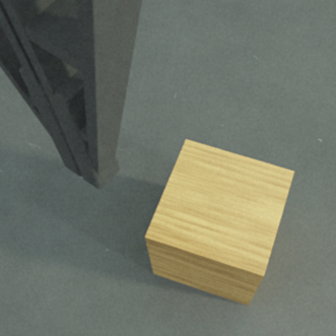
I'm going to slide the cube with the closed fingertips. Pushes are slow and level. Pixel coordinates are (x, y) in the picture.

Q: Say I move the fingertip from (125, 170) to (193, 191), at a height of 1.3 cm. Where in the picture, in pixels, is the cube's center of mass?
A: (218, 226)

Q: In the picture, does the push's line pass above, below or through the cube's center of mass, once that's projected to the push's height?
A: Above it

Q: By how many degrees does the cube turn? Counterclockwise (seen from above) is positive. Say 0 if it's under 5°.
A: -24
